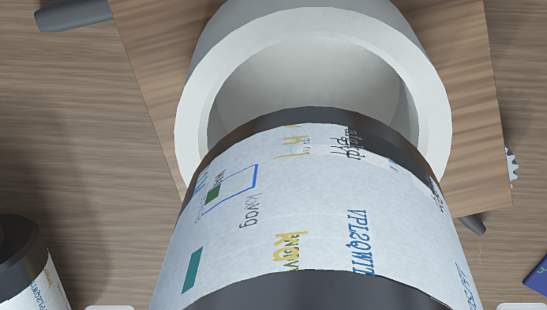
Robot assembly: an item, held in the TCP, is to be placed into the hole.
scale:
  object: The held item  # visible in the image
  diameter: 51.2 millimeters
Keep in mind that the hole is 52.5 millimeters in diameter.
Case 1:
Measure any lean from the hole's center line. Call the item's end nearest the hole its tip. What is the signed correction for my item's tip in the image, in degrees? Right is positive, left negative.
-2.5°

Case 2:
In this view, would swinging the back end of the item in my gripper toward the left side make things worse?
Yes

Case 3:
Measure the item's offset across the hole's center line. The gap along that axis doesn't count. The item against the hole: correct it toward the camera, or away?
away

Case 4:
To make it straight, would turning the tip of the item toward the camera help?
Yes

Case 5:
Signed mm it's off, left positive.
1.9 mm

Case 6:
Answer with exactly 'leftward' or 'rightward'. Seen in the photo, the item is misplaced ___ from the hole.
leftward

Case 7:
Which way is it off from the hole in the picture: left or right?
Left
